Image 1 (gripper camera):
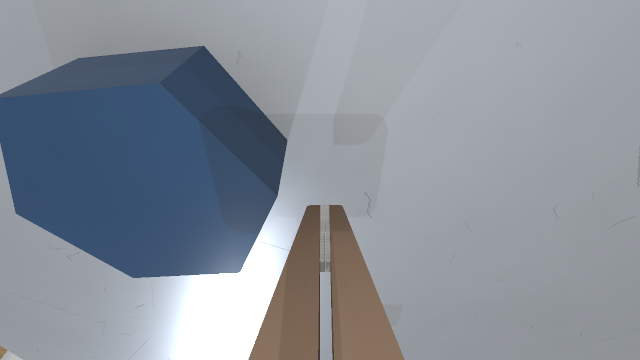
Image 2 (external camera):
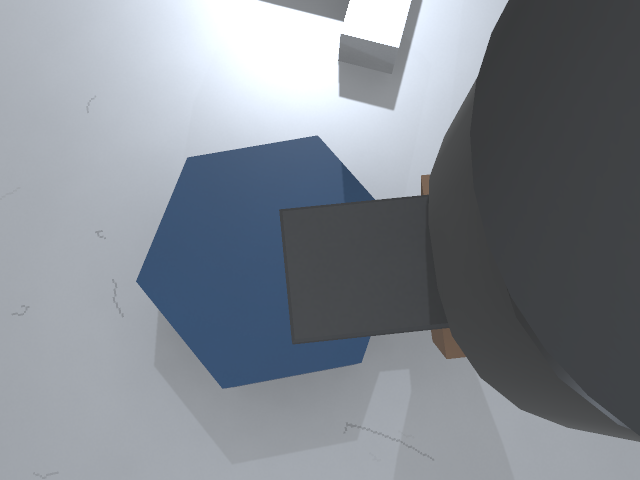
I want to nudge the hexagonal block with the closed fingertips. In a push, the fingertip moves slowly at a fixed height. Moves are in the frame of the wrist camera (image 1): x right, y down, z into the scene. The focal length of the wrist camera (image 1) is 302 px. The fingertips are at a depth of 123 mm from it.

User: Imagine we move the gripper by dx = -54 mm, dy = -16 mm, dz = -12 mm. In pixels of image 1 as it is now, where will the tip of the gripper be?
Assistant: (178, 170)

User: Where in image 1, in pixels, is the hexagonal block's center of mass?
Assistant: (165, 173)

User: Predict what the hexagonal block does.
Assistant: It slides along with almost no turn.

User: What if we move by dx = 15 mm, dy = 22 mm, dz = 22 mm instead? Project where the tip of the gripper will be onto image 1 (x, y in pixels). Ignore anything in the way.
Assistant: (354, 251)

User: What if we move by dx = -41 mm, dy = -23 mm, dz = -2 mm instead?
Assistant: (221, 151)
